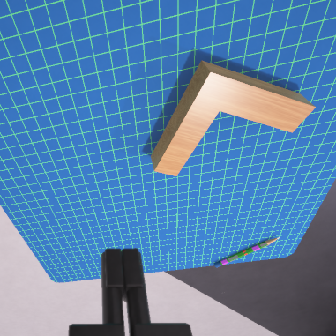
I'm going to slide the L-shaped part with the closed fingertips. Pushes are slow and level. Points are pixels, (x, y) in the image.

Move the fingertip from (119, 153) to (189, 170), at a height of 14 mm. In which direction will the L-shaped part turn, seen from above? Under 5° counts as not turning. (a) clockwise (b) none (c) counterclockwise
c
